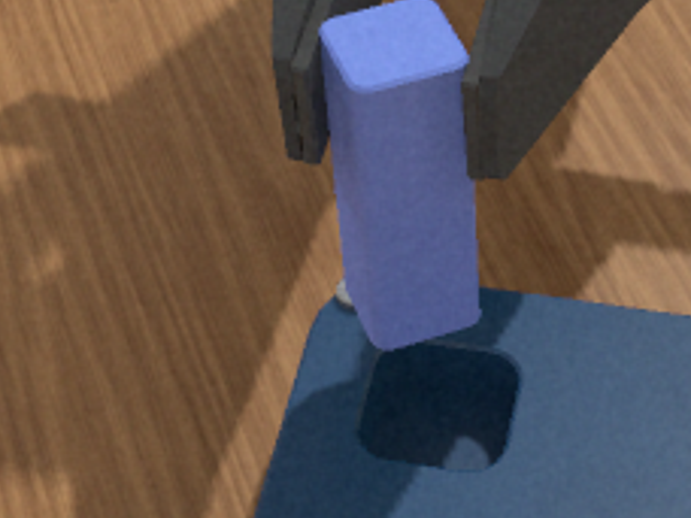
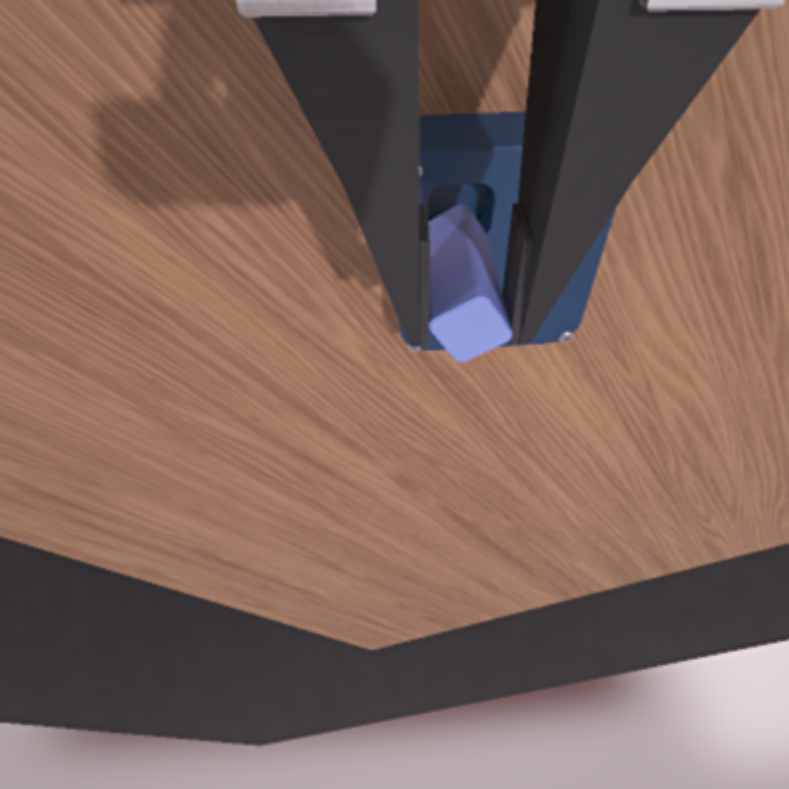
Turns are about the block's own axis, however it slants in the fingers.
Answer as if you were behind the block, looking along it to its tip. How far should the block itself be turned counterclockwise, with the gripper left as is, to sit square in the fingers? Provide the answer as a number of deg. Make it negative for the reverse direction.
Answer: -32.0
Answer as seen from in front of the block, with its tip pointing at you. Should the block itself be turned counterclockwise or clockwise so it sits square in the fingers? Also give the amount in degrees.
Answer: 32.0° counterclockwise
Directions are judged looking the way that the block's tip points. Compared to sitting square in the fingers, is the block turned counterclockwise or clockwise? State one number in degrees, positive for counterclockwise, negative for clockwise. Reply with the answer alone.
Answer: 32.0
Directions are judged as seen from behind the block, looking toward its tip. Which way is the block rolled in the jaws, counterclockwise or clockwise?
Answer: counterclockwise
